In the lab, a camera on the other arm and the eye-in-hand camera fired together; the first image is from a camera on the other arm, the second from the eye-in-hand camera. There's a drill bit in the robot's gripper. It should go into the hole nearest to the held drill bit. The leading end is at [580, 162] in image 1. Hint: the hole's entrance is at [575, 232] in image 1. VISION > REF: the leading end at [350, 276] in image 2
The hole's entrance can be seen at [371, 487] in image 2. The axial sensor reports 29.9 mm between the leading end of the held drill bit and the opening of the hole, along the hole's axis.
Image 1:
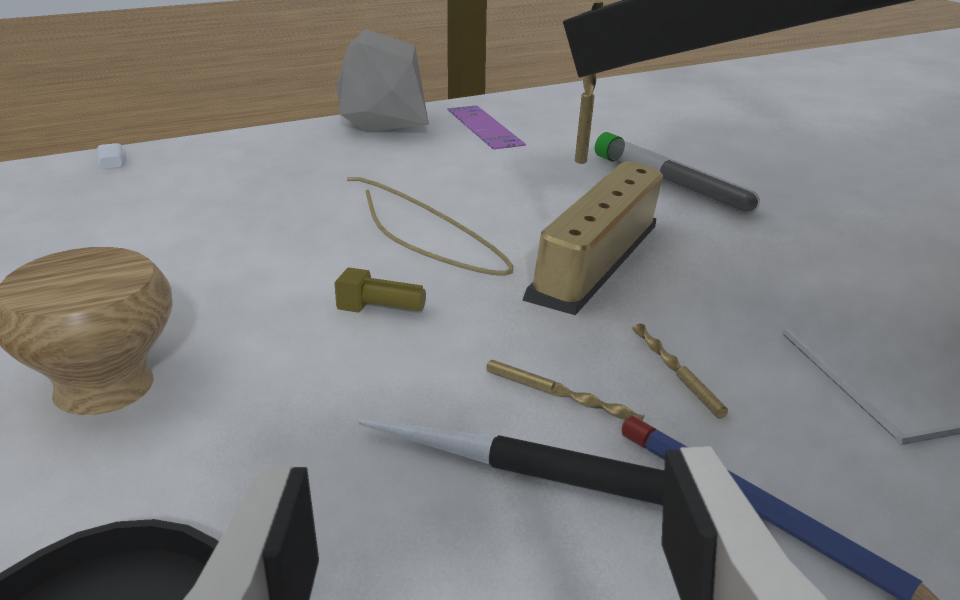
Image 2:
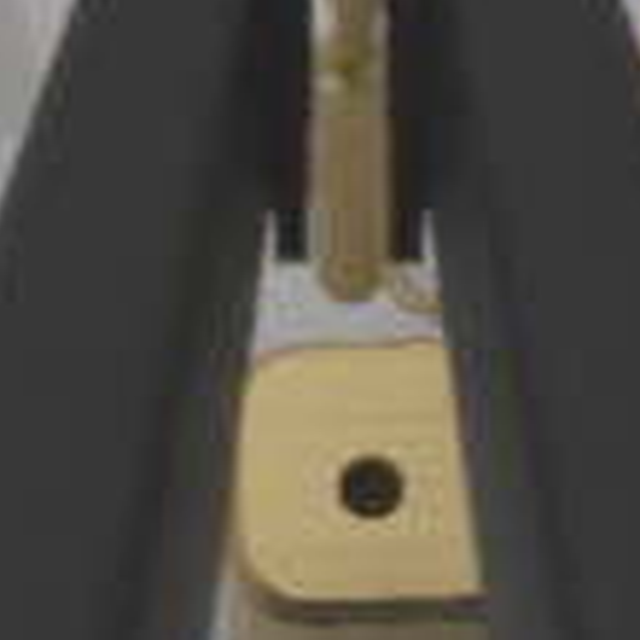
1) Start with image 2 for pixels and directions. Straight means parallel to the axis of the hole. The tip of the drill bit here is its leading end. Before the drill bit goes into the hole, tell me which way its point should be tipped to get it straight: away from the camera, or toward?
Away
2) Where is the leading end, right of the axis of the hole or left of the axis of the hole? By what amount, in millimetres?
1.5 mm left
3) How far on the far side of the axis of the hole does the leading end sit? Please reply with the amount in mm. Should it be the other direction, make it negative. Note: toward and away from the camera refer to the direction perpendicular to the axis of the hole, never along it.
2.3
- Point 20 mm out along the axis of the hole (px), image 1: [583, 186]
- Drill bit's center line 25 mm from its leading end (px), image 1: [587, 97]
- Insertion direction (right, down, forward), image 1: [-0.10, 0.84, 0.54]
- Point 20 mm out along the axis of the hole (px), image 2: [372, 372]
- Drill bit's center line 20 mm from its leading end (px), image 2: [349, 110]
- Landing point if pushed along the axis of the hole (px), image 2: [350, 457]
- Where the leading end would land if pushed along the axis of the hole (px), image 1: [568, 232]
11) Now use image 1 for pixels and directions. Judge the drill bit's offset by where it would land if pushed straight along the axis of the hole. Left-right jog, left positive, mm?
-2.7 mm
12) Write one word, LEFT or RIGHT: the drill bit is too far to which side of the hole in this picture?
LEFT
